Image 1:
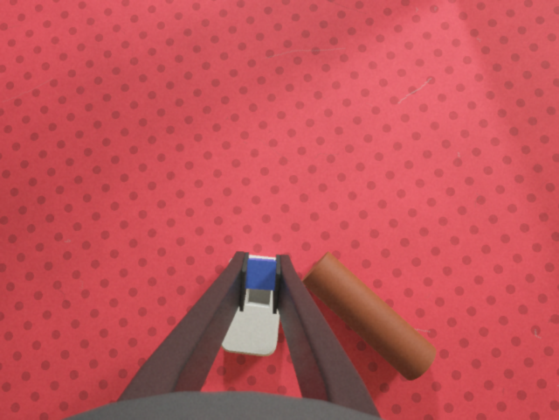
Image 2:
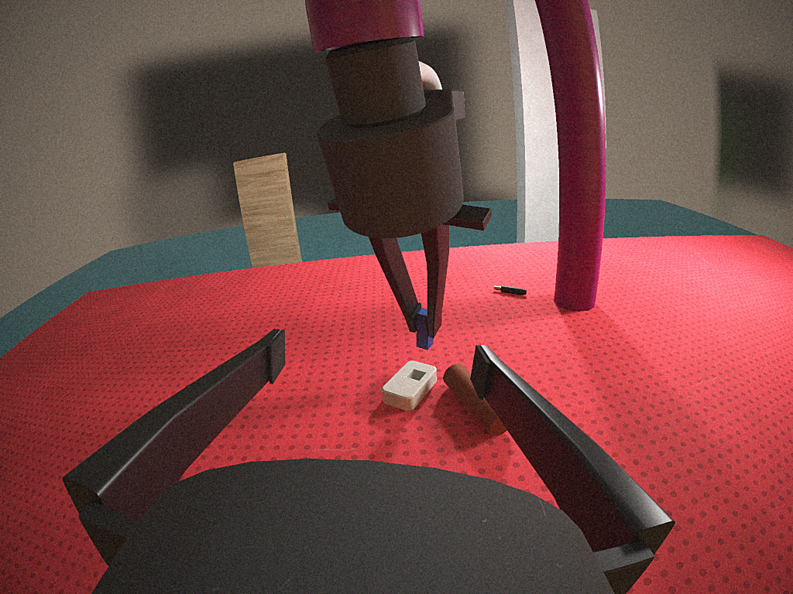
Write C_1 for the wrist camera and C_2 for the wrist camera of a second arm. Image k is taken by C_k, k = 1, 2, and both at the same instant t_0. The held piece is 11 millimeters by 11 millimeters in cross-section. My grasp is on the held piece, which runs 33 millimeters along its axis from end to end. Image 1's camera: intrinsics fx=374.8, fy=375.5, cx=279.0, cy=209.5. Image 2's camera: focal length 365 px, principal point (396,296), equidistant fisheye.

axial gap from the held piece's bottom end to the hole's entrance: 23 mm
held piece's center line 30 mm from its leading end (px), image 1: (261,274)
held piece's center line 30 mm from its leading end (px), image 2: (425,315)
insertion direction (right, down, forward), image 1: [0.04, 0.11, 0.99]

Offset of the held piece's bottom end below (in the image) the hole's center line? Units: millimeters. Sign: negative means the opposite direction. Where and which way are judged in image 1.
-13

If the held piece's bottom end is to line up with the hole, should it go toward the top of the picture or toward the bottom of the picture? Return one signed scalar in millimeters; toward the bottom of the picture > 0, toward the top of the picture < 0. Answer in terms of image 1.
13
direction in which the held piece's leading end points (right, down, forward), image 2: [0.01, 0.90, 0.44]

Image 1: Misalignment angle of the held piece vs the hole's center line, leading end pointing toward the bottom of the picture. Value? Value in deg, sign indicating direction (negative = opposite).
-0.4
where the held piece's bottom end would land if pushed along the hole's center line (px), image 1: (265,267)
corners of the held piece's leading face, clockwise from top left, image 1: (250,257), (273,259), (272,282), (248,281)
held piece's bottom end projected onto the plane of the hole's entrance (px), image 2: (425,366)
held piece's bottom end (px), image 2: (424,345)
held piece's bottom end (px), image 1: (261,270)

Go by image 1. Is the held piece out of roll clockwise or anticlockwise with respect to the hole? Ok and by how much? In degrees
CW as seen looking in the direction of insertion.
anticlockwise, 1.8 degrees
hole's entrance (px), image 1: (258,293)
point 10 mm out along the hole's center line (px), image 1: (256,295)
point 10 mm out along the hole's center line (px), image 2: (415,365)

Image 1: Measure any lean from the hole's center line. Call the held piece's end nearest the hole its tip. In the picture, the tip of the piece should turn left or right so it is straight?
right

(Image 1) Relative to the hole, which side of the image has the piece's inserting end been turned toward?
Left
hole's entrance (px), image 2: (416,374)
